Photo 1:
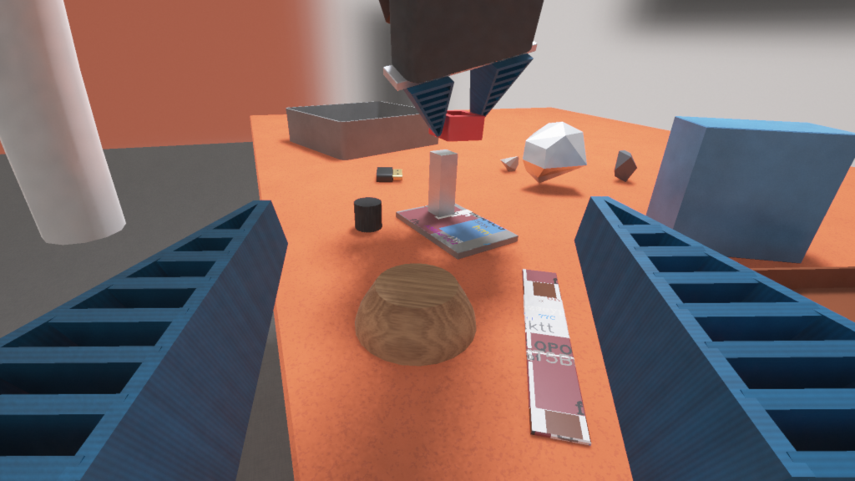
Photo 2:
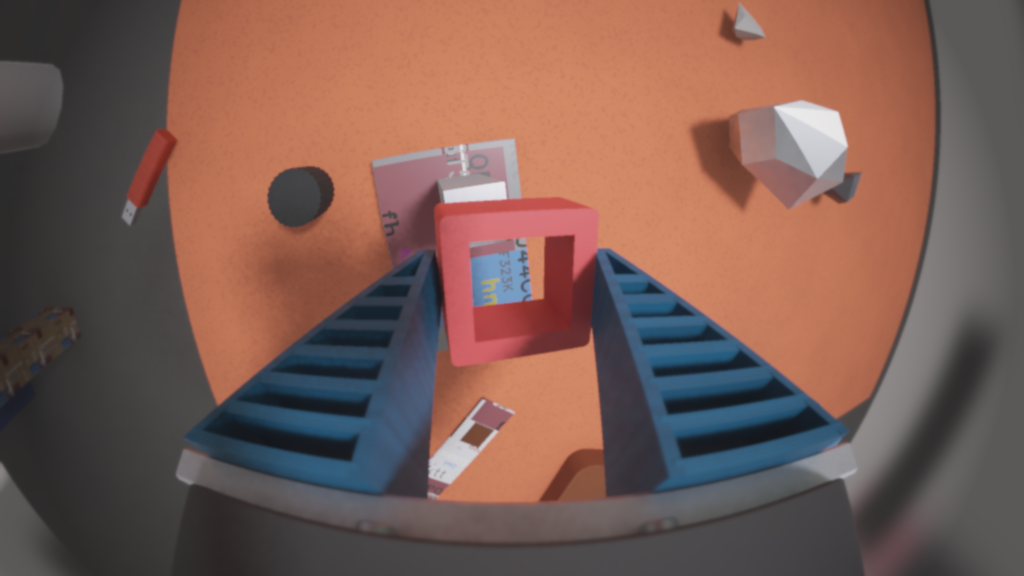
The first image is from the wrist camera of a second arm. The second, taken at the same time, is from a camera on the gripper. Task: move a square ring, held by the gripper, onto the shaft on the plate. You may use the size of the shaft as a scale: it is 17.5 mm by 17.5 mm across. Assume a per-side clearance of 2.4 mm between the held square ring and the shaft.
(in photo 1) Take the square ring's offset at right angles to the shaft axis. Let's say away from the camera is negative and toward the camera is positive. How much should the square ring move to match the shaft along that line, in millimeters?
-6.7 mm

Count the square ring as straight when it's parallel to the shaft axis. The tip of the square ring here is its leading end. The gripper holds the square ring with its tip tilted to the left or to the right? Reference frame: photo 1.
The tip is tilted to the left.

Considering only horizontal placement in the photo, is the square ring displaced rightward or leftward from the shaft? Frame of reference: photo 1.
It's displaced rightward.

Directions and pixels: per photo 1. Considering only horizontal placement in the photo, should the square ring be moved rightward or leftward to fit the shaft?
It should be moved leftward.
